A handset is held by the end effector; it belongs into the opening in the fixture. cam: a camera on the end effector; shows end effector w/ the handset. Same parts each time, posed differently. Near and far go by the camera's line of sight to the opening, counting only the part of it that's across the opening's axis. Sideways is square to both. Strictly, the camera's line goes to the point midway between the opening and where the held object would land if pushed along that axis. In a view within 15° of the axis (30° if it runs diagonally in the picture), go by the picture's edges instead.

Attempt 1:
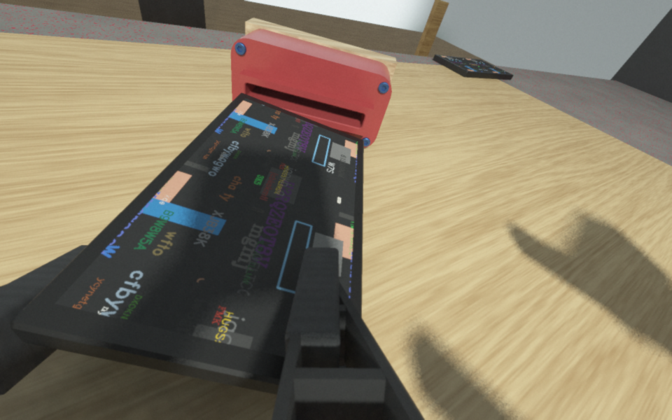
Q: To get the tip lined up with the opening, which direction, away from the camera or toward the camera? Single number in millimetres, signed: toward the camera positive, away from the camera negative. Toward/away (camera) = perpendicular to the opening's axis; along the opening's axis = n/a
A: +1.7

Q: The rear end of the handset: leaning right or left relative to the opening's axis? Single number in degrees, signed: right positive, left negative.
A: +1

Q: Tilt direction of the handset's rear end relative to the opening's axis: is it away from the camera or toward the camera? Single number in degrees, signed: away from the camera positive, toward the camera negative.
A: -1

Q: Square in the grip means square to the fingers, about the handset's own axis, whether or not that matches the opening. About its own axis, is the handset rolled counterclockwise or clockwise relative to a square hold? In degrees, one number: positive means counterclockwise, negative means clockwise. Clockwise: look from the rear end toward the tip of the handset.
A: -20
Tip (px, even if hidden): [303, 123]
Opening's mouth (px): [305, 106]
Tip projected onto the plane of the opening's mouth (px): [308, 111]

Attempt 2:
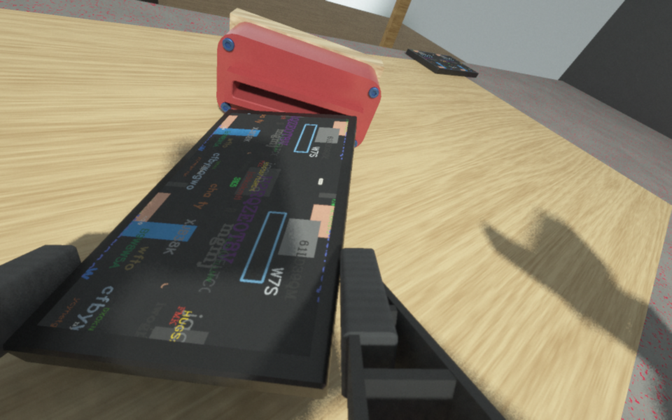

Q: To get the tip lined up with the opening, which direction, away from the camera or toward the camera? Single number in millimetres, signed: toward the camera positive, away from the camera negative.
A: 0.0

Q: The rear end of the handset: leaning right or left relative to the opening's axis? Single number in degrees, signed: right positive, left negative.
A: -6

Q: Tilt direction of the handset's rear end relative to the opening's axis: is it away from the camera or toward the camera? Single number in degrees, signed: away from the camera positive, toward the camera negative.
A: 0

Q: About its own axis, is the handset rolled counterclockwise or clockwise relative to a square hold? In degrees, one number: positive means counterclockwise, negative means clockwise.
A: 0
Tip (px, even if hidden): [292, 119]
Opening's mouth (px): [295, 107]
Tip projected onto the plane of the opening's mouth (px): [295, 107]

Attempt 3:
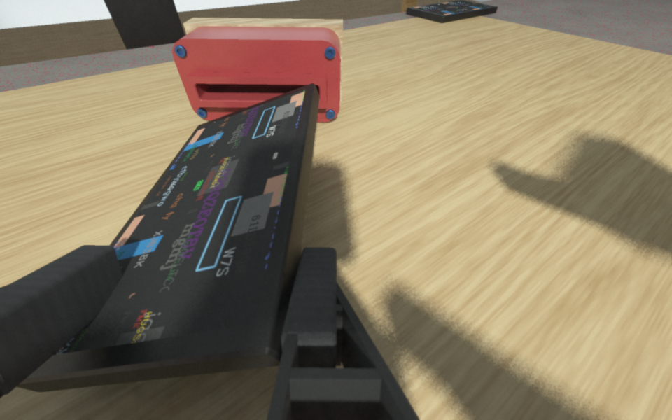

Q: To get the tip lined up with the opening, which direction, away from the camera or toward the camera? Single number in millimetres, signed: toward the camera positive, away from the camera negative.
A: +0.1

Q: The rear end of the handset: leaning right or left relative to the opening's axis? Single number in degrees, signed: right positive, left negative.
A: 0

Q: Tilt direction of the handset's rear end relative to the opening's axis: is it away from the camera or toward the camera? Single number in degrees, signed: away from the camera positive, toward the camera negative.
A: -1

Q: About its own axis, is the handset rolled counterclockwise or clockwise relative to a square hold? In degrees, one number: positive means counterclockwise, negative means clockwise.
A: +20
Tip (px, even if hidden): [256, 111]
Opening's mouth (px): [258, 93]
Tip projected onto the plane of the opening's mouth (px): [263, 96]

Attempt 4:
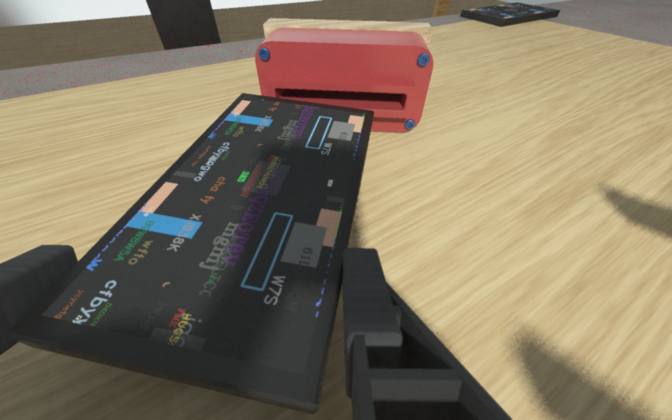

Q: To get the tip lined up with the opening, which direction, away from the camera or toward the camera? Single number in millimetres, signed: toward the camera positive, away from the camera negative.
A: +4.8

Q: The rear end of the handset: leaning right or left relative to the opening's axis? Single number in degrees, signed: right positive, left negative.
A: -5

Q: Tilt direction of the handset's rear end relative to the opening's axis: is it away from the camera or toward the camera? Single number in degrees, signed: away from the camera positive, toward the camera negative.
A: +2

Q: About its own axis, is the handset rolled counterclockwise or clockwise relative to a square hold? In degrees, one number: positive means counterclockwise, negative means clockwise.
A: -3
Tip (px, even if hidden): [306, 108]
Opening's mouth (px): [339, 100]
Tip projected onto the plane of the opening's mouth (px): [309, 100]

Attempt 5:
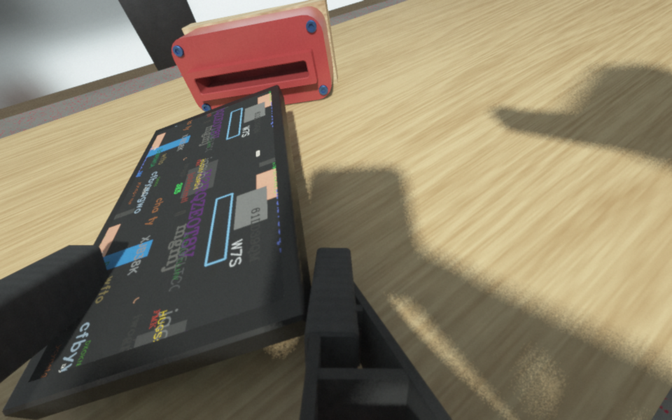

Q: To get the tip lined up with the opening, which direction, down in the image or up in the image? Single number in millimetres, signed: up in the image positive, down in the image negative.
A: +5.6

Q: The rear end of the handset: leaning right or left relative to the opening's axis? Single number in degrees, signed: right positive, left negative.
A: +13

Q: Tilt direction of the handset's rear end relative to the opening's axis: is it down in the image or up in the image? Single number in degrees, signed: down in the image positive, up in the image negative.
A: 0

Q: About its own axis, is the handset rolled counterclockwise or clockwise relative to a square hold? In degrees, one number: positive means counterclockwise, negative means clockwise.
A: +16
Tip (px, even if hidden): [220, 114]
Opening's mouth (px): [250, 78]
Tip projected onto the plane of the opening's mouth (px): [239, 88]
